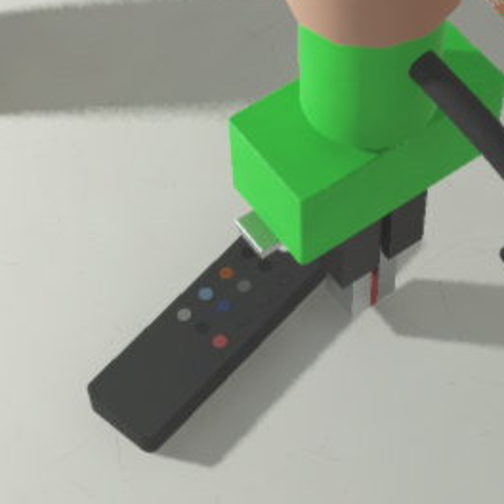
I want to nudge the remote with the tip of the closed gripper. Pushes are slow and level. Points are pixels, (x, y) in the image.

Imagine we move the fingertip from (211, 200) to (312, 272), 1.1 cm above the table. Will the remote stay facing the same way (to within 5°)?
No

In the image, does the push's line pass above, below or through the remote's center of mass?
Above it

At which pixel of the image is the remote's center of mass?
(229, 310)
